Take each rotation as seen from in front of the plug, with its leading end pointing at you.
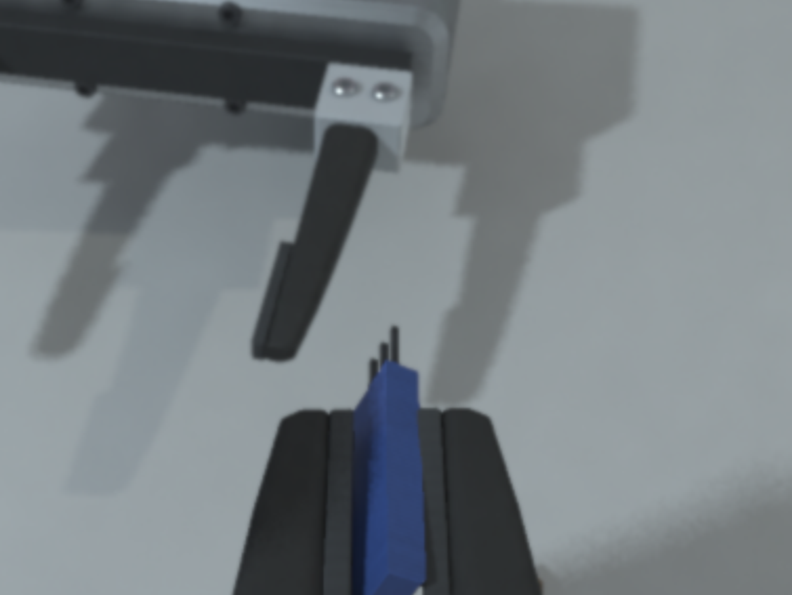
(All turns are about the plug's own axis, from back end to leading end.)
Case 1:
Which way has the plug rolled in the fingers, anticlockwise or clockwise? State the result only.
anticlockwise

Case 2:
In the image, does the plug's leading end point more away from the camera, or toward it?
away

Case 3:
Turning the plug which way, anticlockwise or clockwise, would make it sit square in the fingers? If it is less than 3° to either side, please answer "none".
clockwise
